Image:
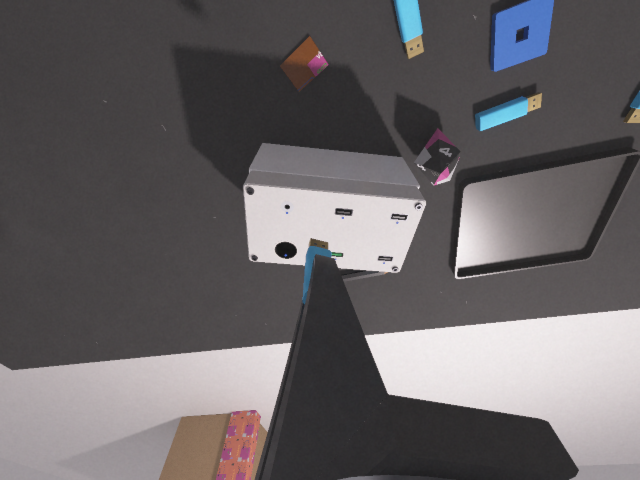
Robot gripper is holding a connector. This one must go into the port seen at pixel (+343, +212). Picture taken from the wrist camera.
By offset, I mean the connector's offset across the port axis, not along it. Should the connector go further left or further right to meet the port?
right
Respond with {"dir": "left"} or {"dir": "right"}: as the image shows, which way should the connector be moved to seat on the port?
{"dir": "right"}
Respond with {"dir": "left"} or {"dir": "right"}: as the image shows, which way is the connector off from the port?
{"dir": "left"}
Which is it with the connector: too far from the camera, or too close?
Too close to the camera, 4.0 mm.
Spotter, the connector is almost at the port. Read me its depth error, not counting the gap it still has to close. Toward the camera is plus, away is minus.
+4.0 mm
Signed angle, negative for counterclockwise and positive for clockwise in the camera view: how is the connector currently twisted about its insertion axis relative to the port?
10.8°
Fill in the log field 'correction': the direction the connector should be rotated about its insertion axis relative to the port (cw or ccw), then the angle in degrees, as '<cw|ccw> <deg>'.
ccw 10.8
